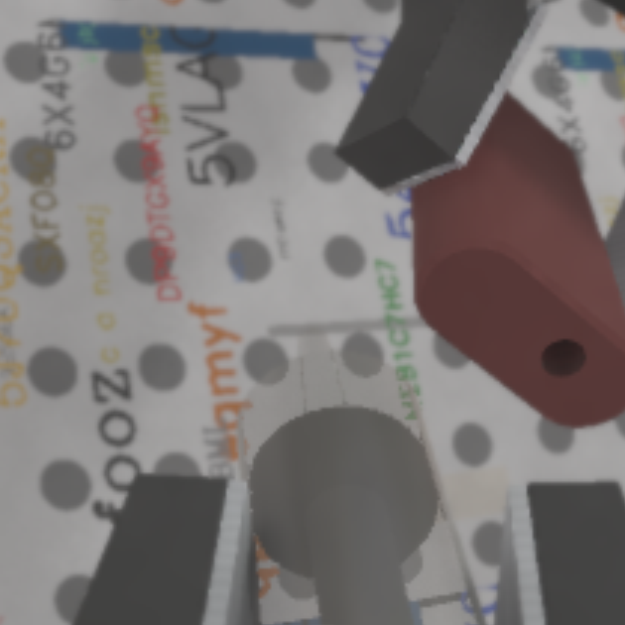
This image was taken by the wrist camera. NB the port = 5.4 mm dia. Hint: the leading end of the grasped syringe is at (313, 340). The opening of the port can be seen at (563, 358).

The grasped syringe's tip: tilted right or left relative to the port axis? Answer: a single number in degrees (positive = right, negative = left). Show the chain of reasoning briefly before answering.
Tip at (313, 340)
30 mm back along its center line: (344, 506)
If it were straight, that would be at (295, 508)
The difference has a component of 48.3 px right
At about 10.51 px/mm, that's 48.3 / 10.51 = 4.6 mm
Its back end leans asin(4.6 / 30) = 9° that way, so its tip points left
Final answer: -9

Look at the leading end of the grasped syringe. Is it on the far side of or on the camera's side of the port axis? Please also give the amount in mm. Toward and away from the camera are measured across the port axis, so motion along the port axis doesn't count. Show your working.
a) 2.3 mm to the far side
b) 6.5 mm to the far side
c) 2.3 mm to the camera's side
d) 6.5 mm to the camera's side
Tip at (313, 340), port at (563, 358)
Gap along the axis ≈ 2.5 mm
Pushed straight in, it lands at (314, 329)
Its miss has a component of 45.8 px towards the camera
Scale that way ≈ 7.05 px/mm
Offset = 45.8 / 7.05 = 6.5 mm
Final answer: d

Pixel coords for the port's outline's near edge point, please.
(563, 339)

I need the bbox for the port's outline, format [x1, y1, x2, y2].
[540, 339, 585, 377]

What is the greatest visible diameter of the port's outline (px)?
45 px

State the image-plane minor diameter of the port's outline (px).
37 px

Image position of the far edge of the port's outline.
(563, 377)

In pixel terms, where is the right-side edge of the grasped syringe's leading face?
(328, 338)

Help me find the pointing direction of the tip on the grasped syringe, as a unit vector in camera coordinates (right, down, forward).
[-0.12, -0.31, 0.94]
